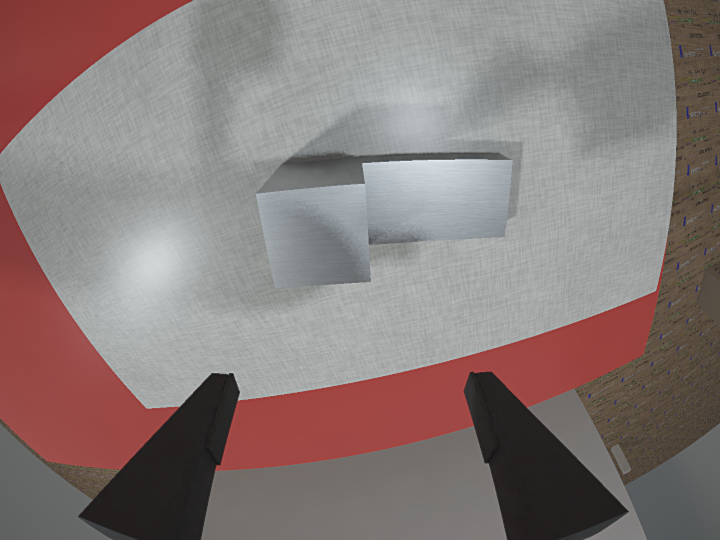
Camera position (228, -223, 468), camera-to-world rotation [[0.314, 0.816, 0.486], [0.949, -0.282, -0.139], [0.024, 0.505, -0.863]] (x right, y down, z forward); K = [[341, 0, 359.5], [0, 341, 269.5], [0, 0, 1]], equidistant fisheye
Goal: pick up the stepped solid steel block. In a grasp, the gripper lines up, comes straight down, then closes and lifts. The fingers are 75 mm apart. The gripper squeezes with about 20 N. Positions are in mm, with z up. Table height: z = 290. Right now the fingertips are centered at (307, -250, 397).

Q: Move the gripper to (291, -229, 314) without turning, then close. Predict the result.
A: A finger hits the stepped solid steel block on the way in.

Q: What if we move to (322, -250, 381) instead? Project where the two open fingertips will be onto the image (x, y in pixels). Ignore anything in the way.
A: (266, 375) and (459, 372)

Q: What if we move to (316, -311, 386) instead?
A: (147, 395) and (309, 410)

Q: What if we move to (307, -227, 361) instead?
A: (311, 300) and (497, 297)

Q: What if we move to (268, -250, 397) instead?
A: (168, 288) and (448, 288)
